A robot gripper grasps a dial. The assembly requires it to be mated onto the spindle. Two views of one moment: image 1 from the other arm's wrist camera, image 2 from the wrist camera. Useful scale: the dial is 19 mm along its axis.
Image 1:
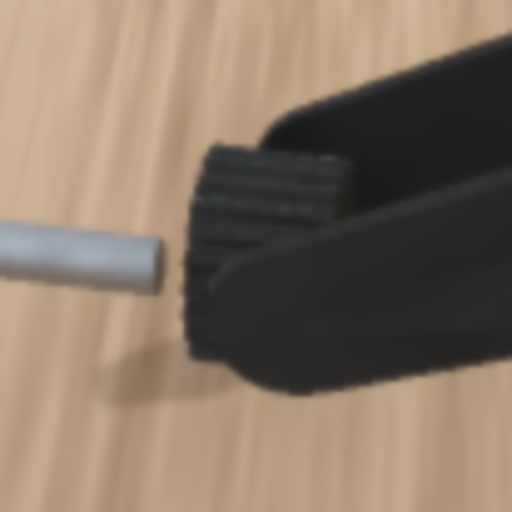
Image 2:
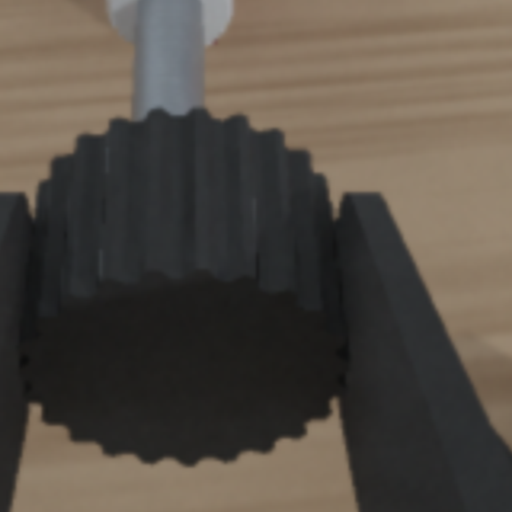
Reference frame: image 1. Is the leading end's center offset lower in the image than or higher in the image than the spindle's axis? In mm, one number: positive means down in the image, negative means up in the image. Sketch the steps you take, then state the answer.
Leading end at (205, 253), spindle at (159, 267)
Gap along the axis ≈ 6.1 mm
Pushed straight on, it lands at (161, 248)
Its miss has a component of 19.0 px up in the image
Scale that way ≈ 7.54 px/mm
Offset = 19.0 / 7.54 = 2.5 mm
So: -2.5
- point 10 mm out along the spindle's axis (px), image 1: (231, 275)
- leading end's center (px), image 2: (183, 215)
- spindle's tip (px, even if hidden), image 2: (167, 183)
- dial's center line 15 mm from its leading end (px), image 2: (183, 342)
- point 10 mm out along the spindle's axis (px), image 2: (166, 258)
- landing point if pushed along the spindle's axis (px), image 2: (183, 169)
